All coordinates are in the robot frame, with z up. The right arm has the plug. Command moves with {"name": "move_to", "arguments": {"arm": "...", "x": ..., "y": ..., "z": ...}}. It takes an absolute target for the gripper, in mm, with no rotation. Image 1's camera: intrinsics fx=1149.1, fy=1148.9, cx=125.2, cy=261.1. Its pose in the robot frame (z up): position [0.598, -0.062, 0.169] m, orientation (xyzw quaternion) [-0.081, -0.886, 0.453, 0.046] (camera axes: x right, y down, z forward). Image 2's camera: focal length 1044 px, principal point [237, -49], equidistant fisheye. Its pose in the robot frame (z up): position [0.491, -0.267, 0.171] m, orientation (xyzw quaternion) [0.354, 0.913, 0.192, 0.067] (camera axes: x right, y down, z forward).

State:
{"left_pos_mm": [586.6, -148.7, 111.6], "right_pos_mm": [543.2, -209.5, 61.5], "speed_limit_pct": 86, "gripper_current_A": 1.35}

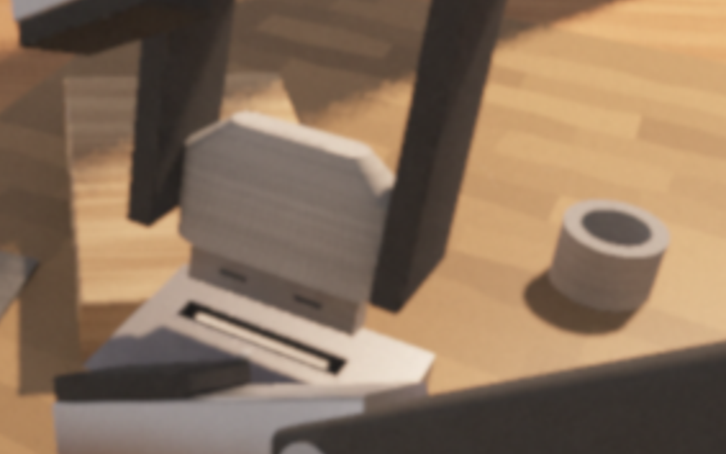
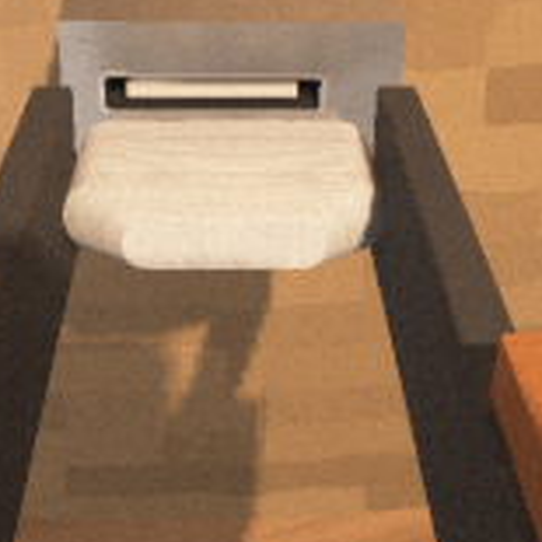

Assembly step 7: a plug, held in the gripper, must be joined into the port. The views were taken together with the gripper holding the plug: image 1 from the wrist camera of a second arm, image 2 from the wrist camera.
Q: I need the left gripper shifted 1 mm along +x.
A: {"name": "move_to", "arguments": {"arm": "left", "x": 587.6, "y": -148.7, "z": 111.6}}
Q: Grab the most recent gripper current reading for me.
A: 1.35 A
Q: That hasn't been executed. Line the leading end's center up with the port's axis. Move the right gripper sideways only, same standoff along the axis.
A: {"name": "move_to", "arguments": {"arm": "right", "x": 544.4, "y": -210.7, "z": 61.5}}
